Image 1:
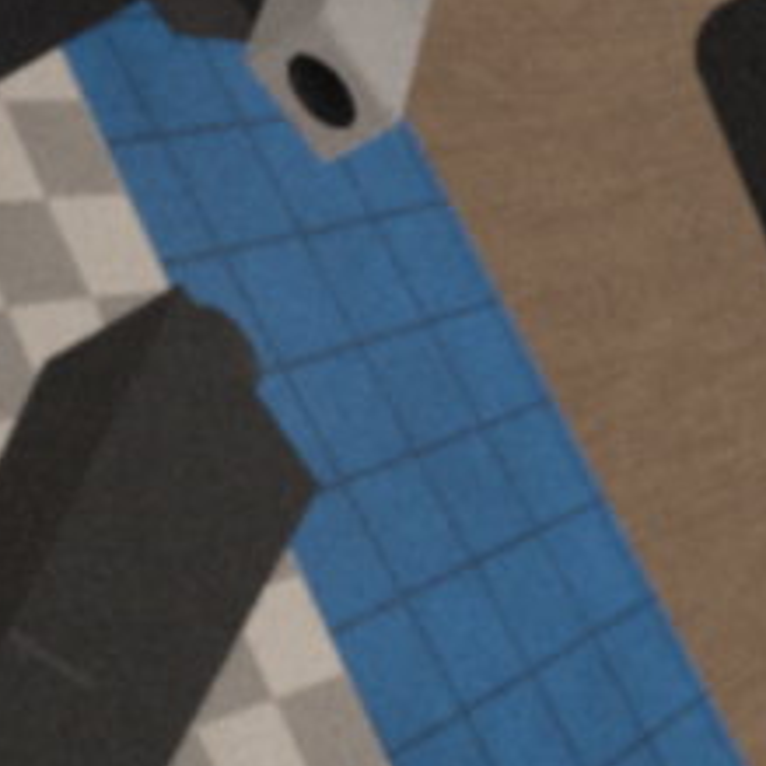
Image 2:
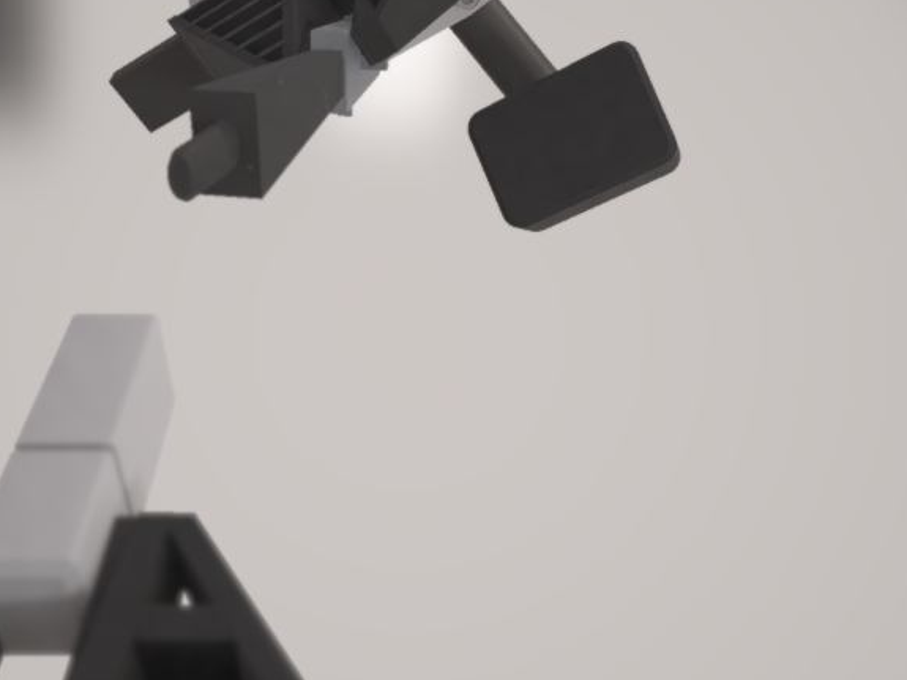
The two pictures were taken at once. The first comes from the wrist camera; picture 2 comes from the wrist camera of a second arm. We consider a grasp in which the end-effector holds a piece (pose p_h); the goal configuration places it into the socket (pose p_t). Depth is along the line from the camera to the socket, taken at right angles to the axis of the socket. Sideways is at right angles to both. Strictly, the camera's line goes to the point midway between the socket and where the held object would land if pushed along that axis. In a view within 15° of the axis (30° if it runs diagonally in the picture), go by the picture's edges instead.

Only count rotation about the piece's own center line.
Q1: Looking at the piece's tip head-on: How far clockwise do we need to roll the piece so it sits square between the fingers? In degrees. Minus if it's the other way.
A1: -30
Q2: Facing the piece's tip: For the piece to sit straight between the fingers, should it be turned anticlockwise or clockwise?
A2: Anticlockwise
